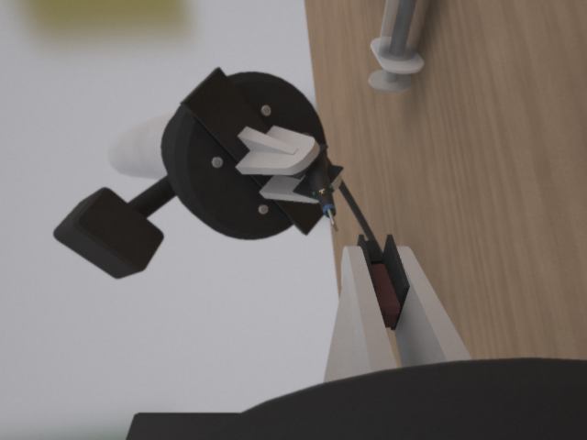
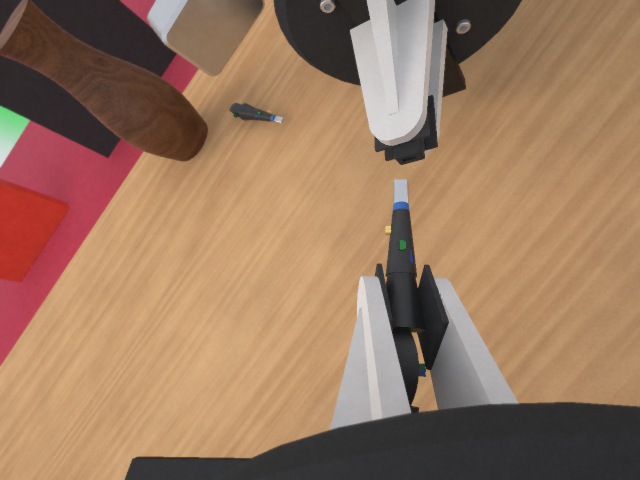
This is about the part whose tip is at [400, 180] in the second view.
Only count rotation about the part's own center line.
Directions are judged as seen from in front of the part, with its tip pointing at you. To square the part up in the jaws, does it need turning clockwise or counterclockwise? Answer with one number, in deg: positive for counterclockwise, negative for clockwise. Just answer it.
11
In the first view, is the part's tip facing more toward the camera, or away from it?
Toward
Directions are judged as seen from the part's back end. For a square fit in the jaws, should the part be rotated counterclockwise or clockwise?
Clockwise
